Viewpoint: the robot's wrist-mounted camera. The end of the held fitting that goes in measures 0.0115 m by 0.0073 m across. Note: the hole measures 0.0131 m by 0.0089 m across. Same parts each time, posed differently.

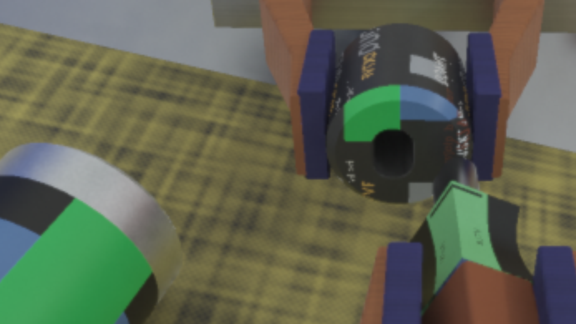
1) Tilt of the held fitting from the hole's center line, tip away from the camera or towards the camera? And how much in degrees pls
1 deg towards
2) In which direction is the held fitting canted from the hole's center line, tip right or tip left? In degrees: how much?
3 deg left
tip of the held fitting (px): [453, 176]
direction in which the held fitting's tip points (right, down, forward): [-0.07, -0.62, 0.78]

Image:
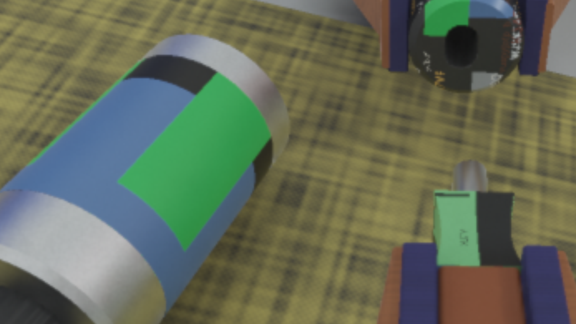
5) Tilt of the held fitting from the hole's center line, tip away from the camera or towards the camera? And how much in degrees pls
0 deg
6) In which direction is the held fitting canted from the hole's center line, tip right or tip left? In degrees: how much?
0 deg
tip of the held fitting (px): [468, 180]
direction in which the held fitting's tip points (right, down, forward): [0.00, -0.60, 0.80]

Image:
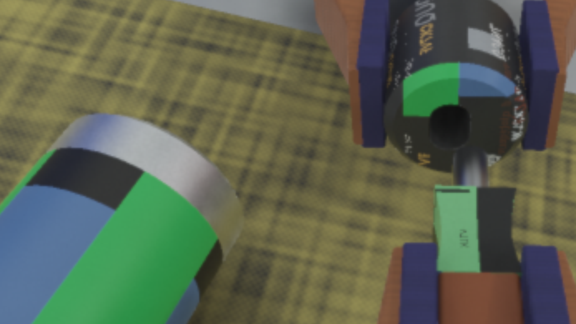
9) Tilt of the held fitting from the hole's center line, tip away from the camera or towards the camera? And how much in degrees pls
0 deg
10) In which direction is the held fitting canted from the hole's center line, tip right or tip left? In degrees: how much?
0 deg
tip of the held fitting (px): [469, 164]
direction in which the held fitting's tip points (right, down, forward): [0.01, -0.70, 0.72]

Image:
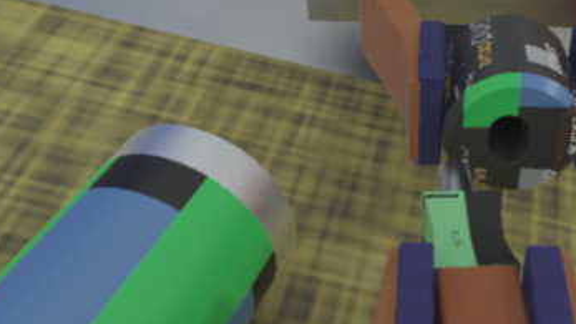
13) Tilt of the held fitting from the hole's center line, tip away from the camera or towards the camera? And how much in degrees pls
1 deg towards
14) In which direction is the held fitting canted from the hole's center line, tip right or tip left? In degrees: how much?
5 deg left
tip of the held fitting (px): [452, 179]
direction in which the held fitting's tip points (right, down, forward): [-0.08, -0.60, 0.79]

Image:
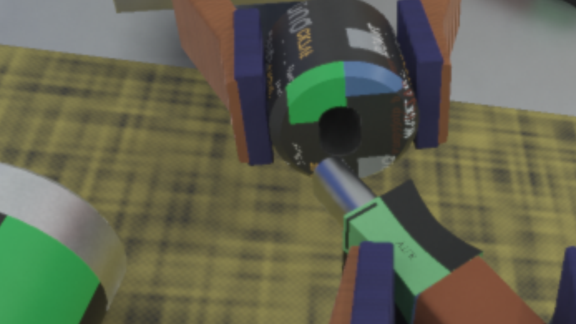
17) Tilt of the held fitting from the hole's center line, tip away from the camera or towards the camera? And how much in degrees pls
12 deg towards
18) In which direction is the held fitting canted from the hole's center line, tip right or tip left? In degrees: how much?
28 deg left
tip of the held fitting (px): [327, 176]
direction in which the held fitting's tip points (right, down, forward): [-0.63, -0.62, 0.47]

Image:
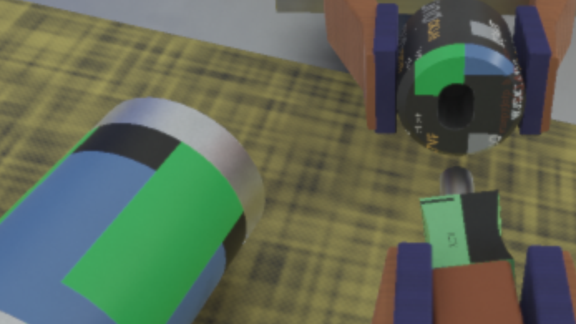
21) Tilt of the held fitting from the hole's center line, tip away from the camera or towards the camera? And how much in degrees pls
1 deg away
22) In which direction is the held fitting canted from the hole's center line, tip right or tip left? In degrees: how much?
2 deg left
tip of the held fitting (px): [456, 187]
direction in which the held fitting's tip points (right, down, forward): [-0.06, -0.56, 0.83]

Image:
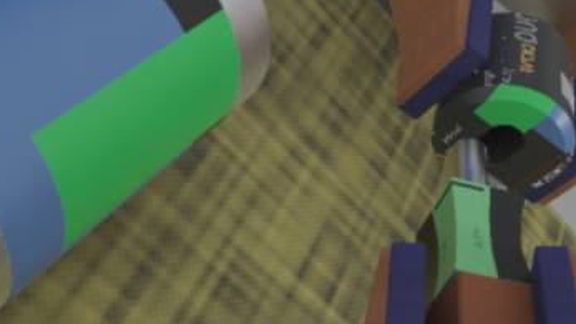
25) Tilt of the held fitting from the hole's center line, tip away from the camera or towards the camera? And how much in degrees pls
4 deg towards
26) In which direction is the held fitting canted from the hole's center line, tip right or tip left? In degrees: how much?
7 deg left
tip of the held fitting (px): [464, 155]
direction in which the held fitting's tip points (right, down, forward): [-0.02, -0.75, 0.67]

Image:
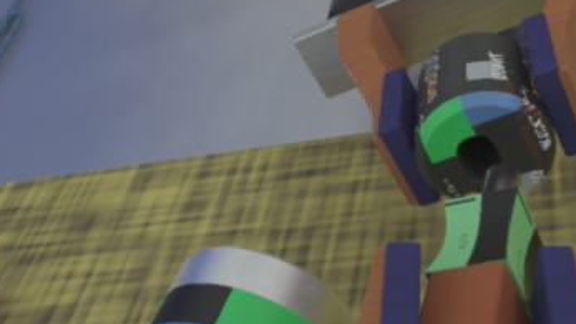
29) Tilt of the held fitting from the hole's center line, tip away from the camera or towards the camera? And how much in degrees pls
1 deg away
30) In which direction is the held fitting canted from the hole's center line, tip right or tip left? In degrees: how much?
10 deg right
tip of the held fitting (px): [507, 183]
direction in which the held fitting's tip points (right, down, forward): [0.19, -0.58, 0.79]
